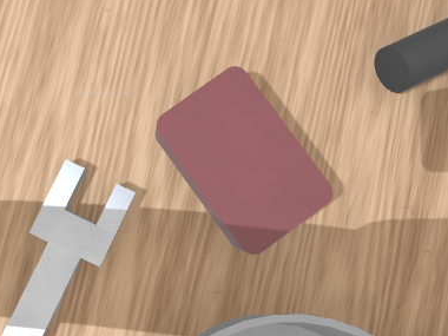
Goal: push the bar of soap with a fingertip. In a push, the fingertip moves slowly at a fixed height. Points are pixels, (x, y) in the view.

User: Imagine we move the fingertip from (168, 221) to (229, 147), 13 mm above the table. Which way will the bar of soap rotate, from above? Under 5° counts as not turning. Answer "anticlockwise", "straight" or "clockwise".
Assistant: clockwise
